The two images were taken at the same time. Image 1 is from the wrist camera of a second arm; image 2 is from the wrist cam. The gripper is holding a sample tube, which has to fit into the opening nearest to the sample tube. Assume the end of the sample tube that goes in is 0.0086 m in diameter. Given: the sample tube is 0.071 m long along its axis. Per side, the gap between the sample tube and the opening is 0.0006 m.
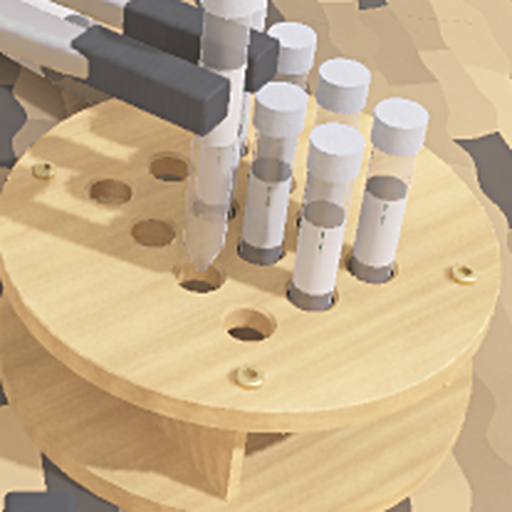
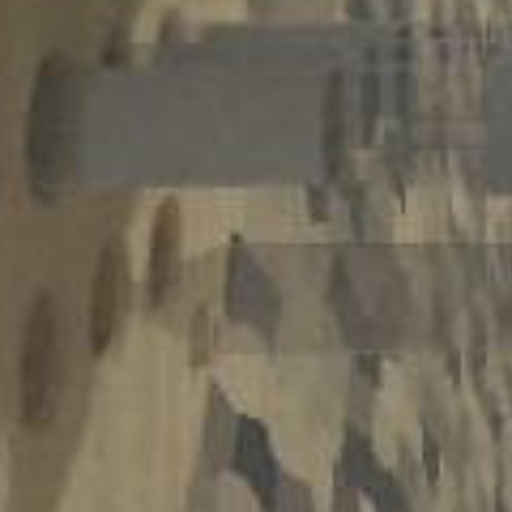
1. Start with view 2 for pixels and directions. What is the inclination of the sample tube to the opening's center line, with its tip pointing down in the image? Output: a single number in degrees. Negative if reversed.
0
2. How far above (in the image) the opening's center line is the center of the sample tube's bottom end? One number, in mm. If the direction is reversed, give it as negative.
0.2
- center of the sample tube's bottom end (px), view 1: [200, 269]
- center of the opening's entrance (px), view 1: [198, 274]
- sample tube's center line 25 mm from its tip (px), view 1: [210, 174]
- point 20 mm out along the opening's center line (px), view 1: [206, 200]
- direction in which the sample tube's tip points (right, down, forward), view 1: [-0.02, 0.81, 0.58]
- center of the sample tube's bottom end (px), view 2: [128, 299]
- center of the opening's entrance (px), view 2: [111, 302]
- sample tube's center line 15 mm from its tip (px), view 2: [310, 297]
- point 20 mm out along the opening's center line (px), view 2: [354, 301]
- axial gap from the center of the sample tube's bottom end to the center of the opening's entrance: 1.4 mm
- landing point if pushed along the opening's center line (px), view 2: [111, 299]
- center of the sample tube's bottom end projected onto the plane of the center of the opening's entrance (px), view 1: [199, 273]
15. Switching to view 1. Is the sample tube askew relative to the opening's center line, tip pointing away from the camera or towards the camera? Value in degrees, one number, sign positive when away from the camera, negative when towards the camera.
0
